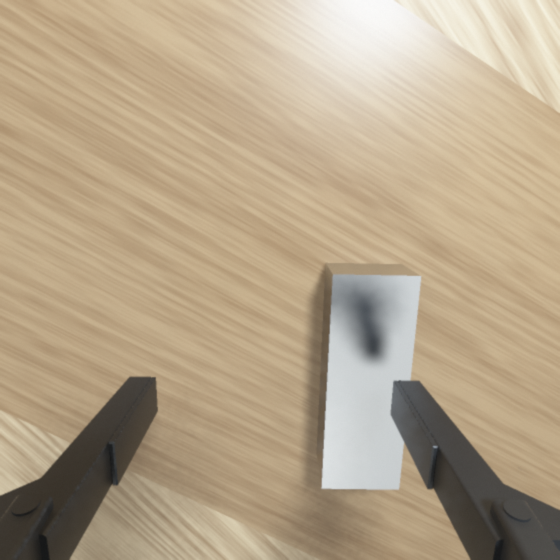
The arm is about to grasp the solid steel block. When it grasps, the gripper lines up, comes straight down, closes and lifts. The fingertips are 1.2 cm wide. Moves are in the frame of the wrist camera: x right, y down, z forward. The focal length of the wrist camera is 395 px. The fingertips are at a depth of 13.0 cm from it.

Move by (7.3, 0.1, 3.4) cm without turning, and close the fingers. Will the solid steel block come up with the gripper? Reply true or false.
false

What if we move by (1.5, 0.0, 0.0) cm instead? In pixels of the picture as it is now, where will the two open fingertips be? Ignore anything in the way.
(202, 394) and (436, 397)

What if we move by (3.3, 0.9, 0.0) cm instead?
(256, 420) and (490, 423)
